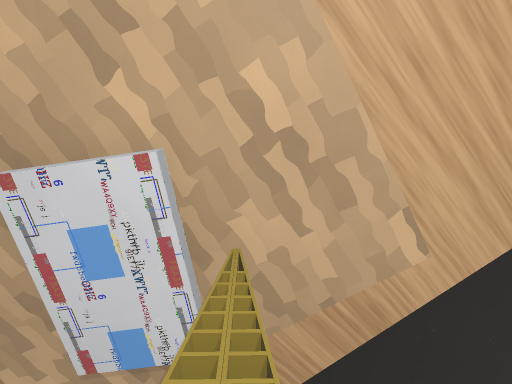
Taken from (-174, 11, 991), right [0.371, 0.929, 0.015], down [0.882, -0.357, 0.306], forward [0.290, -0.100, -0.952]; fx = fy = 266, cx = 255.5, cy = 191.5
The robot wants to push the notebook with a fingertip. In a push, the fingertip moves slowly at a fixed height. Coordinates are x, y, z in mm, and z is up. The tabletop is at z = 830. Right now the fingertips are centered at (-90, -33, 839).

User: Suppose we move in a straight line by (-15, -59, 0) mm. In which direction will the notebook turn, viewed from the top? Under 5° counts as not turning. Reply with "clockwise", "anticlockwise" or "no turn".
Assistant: no turn

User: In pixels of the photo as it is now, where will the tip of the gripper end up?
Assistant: (144, 270)

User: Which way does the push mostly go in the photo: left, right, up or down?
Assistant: left

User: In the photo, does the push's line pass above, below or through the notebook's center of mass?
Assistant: Through it
